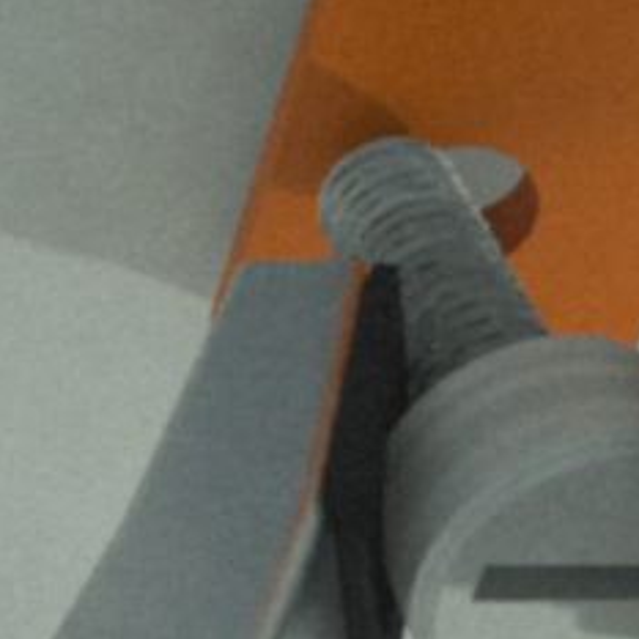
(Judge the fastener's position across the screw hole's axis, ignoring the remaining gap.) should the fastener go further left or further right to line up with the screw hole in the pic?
further right
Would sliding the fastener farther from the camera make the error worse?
No
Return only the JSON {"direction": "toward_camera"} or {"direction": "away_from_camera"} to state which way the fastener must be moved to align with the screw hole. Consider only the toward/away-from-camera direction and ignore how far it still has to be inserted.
{"direction": "away_from_camera"}
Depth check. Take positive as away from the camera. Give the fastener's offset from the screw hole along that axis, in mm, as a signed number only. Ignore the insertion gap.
-3.6
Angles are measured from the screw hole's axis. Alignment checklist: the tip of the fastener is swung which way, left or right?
left
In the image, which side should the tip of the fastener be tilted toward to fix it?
Right
